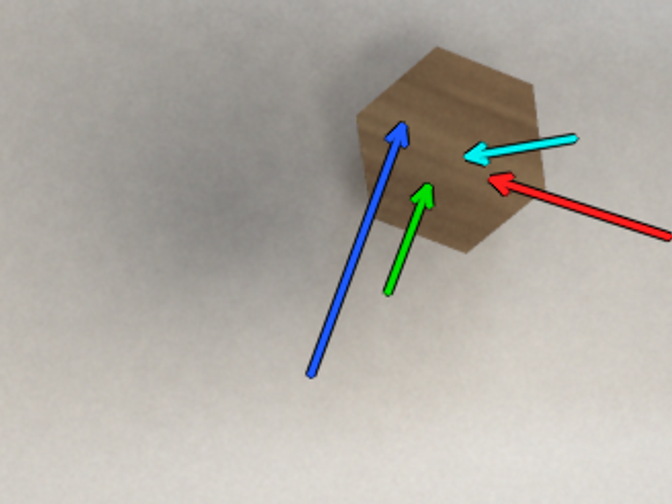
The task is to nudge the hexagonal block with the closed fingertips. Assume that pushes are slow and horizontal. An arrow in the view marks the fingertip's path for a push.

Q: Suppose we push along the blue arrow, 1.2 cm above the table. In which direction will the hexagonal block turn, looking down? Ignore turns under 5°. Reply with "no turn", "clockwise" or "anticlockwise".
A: clockwise
